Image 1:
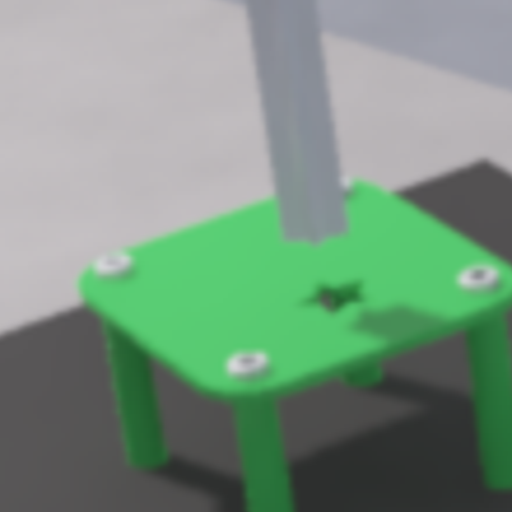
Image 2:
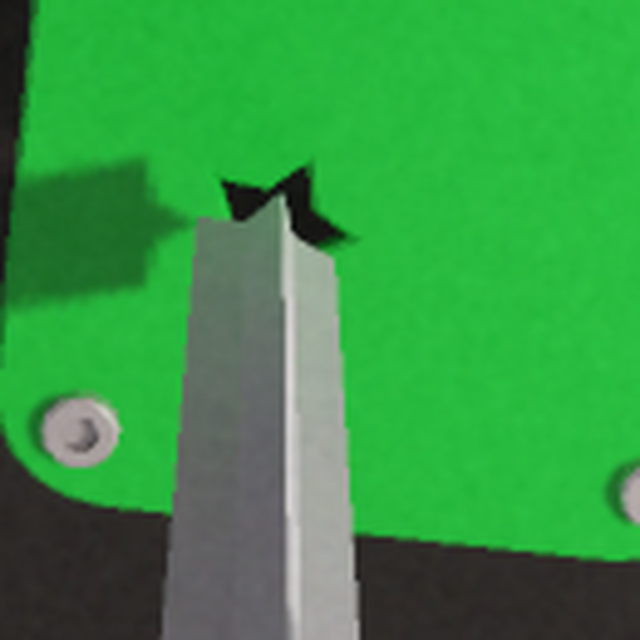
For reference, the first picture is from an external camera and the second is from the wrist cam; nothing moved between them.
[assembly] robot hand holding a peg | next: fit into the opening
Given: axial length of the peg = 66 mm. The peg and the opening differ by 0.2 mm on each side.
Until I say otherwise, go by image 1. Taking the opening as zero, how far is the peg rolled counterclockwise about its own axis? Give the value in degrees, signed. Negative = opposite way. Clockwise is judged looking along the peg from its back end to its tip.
+7

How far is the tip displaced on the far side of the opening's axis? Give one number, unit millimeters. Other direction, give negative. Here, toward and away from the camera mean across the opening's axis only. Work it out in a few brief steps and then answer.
Image 1: tip at (316, 233), opening at (336, 295)
Image 2: tip at (258, 257), opening at (274, 231)
Let g be the gap along the axis, d the offset away from image 1's camera, and s the offset to the right in image 1
s ≈ -1.2 mm
In image 1 it looks 7.5 mm out along the axis: 0.9 g + 0.44 d = 7.5
In image 2 it looks -0.9 mm across the axis (right is positive): 0.84 d - 0.54 s = -0.9
Solving: g = 9.2 mm, d = -1.8 mm
Final answer: -1.8

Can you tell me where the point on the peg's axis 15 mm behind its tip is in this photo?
(299, 117)

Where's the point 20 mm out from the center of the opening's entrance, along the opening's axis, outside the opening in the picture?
(313, 143)

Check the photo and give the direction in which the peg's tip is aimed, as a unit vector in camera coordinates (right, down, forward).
[0.16, 0.89, 0.43]

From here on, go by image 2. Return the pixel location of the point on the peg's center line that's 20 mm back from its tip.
(256, 415)

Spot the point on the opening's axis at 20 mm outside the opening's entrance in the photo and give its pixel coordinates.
(274, 372)

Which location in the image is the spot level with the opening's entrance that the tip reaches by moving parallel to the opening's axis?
(259, 198)

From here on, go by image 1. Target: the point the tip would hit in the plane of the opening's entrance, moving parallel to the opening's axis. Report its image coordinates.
(327, 303)
